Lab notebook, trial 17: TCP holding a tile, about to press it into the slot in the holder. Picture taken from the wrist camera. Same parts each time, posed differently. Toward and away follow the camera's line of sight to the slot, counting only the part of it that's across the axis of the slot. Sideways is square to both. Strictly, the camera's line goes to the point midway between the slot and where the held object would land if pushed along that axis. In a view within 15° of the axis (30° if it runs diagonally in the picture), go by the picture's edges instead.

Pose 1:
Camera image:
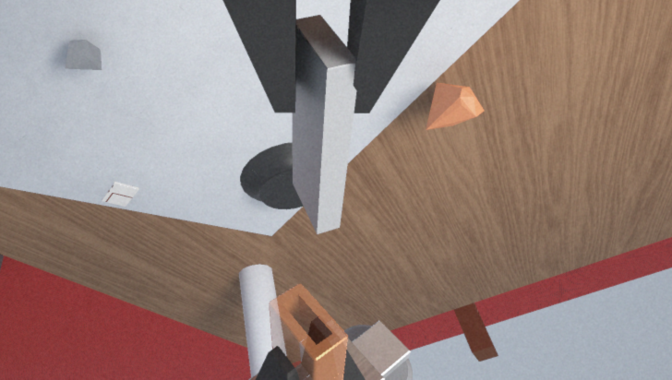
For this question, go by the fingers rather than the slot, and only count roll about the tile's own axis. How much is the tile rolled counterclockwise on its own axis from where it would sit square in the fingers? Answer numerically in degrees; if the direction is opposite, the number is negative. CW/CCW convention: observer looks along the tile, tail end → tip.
20.7
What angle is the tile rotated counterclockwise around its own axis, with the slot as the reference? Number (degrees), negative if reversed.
-16.5
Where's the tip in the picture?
[315, 204]
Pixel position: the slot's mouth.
[306, 318]
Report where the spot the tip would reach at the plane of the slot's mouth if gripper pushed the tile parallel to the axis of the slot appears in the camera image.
[312, 315]

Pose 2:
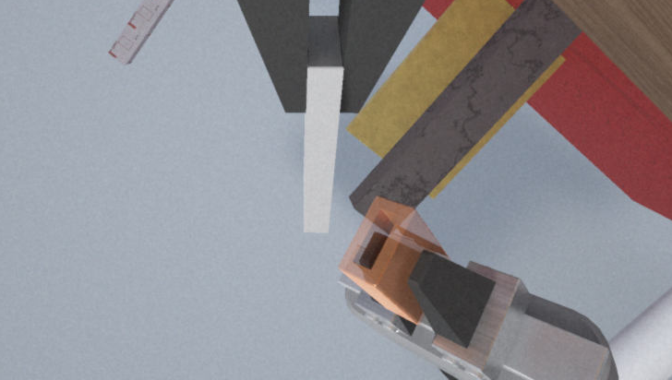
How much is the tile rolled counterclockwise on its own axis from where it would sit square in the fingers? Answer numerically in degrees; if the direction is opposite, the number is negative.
0.0
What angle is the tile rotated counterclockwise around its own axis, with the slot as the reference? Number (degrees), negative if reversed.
36.3
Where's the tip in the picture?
[315, 204]
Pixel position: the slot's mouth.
[375, 238]
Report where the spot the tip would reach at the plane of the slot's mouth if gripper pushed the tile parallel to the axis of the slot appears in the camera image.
[354, 243]

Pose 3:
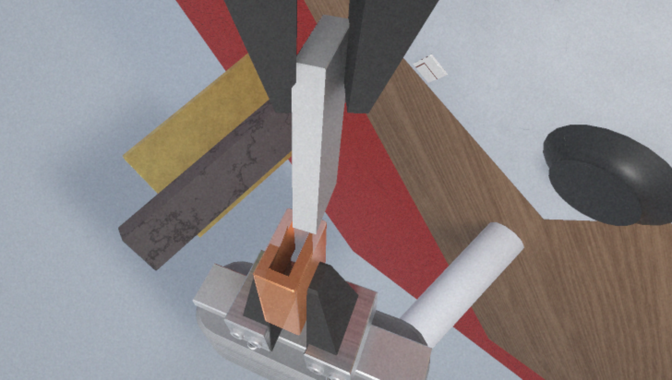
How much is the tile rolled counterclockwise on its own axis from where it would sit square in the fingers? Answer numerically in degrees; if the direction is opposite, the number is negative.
-19.3
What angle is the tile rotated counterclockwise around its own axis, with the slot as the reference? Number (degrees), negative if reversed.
3.7
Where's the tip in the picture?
[315, 204]
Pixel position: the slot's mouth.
[291, 246]
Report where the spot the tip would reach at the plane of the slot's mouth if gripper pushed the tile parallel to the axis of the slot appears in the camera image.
[315, 248]

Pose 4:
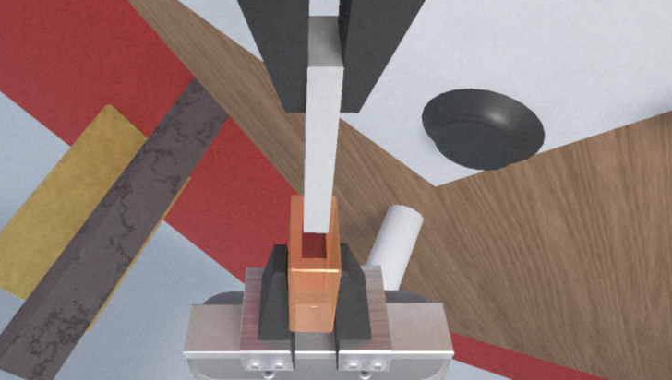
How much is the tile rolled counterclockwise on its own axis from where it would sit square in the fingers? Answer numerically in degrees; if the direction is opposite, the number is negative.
0.0
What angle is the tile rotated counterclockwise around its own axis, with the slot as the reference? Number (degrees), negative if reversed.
0.0
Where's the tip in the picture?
[315, 204]
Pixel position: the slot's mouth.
[313, 229]
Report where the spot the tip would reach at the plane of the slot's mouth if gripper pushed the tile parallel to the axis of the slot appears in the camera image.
[313, 229]

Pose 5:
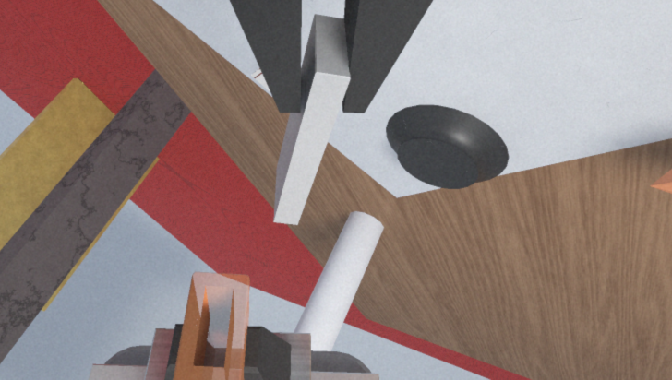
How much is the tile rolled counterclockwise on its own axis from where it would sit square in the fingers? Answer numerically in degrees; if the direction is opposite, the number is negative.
-0.4
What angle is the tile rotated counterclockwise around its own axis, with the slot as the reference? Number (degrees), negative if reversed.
0.0
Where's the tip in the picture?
[286, 195]
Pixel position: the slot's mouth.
[214, 324]
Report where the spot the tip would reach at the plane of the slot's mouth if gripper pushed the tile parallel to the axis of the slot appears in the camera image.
[285, 208]

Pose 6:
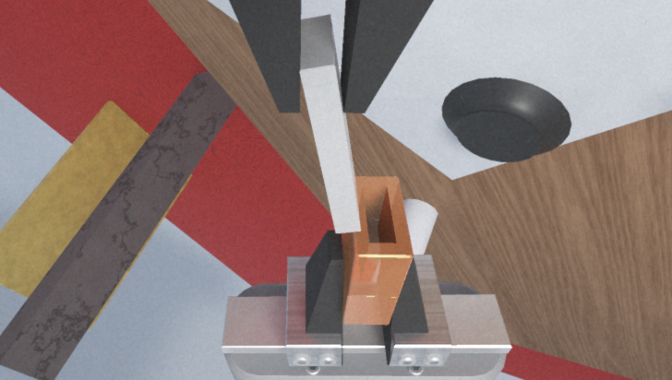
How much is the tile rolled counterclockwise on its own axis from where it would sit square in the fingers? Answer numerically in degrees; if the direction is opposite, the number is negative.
-0.1
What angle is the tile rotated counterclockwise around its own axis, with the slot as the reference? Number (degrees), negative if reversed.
0.0
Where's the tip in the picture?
[346, 204]
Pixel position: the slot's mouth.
[378, 212]
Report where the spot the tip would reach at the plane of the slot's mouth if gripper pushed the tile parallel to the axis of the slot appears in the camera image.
[345, 206]

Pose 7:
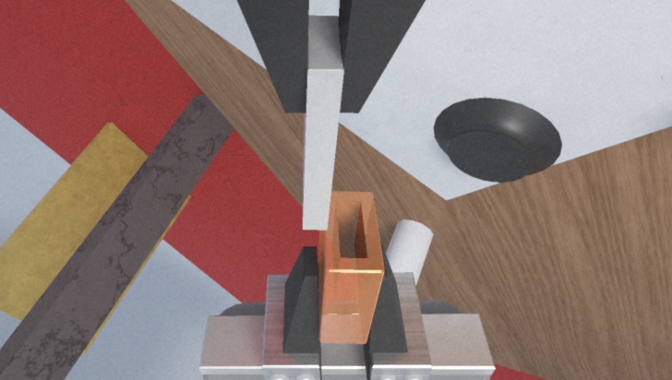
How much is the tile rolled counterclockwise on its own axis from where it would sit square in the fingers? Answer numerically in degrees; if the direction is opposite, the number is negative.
0.0
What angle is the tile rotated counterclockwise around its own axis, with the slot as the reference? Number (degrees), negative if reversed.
0.0
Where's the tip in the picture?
[314, 201]
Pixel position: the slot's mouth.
[351, 227]
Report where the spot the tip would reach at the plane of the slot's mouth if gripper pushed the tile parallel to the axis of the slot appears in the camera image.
[313, 207]

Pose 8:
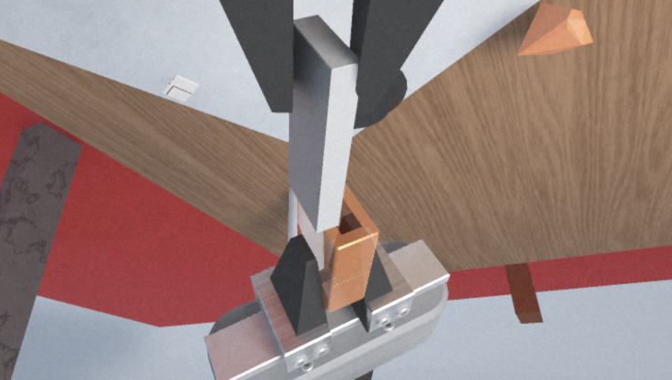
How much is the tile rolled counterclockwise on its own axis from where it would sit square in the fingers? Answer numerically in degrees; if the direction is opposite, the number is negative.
24.6
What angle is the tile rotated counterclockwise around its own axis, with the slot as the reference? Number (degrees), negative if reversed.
-0.9
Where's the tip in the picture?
[312, 203]
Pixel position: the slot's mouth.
[336, 207]
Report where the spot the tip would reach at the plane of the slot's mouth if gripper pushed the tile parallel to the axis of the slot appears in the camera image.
[311, 228]
